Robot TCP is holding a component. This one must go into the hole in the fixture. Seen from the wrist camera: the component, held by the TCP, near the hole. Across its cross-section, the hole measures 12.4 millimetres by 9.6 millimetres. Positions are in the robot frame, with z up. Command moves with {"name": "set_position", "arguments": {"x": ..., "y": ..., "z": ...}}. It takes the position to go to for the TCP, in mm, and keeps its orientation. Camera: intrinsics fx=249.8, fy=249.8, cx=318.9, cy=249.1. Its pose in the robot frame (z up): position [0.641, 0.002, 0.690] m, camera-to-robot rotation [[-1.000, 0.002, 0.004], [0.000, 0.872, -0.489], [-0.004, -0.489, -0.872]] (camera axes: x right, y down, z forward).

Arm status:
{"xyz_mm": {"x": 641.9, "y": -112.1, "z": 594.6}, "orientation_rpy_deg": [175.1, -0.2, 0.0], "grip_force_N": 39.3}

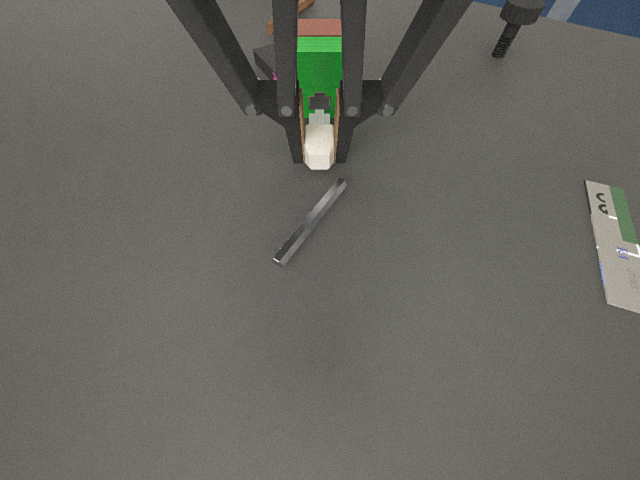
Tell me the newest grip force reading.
39.3 N
